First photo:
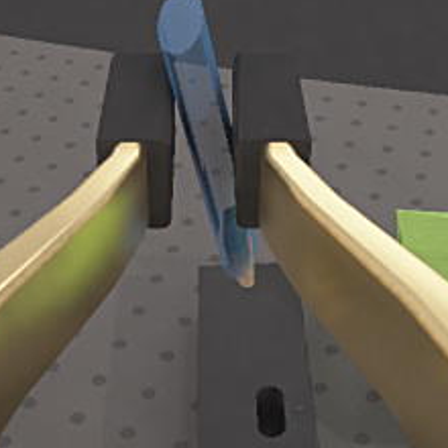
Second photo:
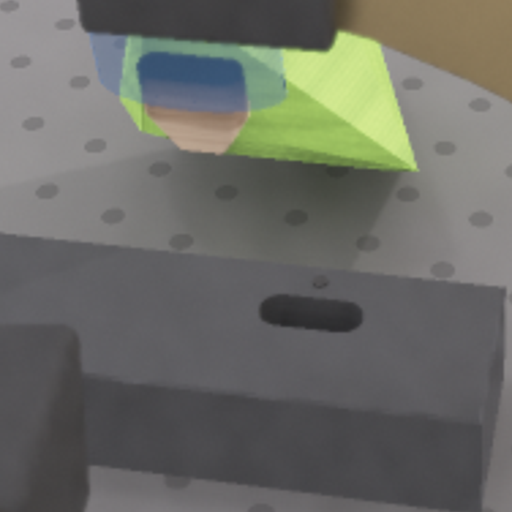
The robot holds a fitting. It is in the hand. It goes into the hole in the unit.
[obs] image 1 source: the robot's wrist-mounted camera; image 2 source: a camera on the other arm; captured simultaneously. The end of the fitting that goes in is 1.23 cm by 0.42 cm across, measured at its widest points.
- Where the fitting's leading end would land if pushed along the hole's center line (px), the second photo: [223, 327]
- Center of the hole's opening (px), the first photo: [270, 411]
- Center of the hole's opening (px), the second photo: [311, 313]
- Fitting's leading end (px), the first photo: [247, 276]
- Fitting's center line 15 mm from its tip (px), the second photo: [187, 56]
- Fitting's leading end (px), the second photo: [203, 144]
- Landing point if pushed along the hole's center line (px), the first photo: [248, 373]
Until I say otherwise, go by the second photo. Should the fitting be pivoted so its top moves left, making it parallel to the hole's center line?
No
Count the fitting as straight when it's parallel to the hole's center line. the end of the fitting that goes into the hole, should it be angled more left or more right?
left
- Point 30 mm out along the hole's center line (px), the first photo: [272, 314]
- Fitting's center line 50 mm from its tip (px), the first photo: [190, 56]
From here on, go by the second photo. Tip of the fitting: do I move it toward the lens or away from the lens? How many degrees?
Toward the lens, 10°
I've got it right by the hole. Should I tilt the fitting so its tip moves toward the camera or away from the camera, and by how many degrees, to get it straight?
Tip toward the camera, 10°
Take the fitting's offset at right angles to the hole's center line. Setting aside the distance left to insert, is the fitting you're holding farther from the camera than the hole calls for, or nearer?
Nearer
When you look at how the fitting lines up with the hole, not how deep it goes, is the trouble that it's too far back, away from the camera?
No
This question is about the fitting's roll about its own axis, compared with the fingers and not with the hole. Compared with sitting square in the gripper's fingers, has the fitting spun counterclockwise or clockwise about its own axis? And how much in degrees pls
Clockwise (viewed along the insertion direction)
0 degrees
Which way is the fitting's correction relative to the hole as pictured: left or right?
Right
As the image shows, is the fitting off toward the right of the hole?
No
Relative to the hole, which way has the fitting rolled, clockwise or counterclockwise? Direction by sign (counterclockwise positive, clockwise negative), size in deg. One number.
0
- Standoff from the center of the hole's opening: 29.8 mm
